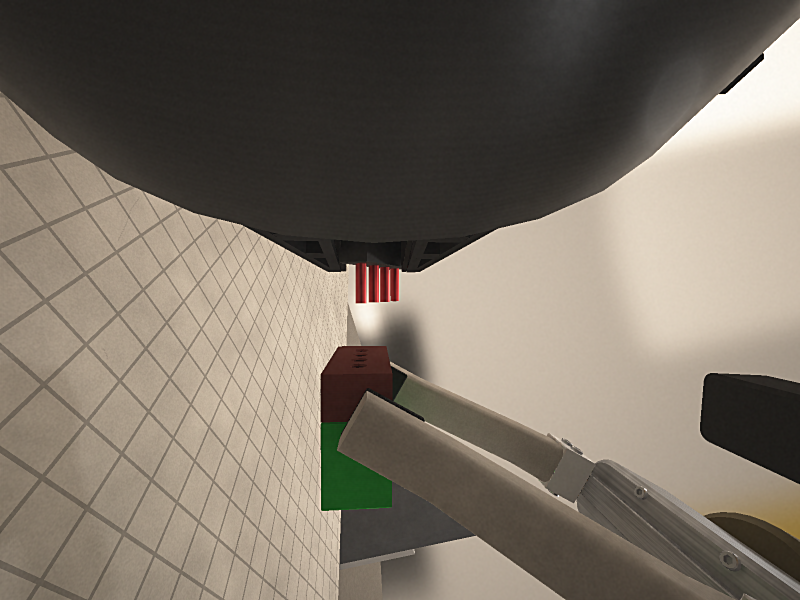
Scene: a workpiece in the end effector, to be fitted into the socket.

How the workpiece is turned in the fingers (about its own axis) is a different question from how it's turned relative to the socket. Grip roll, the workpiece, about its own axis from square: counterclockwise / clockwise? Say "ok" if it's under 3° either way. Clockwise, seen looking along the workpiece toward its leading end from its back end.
clockwise
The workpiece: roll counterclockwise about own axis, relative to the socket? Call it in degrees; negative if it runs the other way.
-28
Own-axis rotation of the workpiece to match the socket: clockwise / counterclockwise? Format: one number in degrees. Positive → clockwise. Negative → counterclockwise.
-28
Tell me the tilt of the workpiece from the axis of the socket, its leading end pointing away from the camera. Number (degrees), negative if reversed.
0
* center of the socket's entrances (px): (360, 357)
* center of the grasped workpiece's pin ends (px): (379, 302)
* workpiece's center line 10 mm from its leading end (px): (379, 271)
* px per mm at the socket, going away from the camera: 0.6
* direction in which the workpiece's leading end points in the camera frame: [0.00, 1.00, 0.03]
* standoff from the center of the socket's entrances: 18.0 mm
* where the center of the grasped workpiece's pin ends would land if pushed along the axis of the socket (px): (379, 357)
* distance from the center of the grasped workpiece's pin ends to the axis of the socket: 6.4 mm
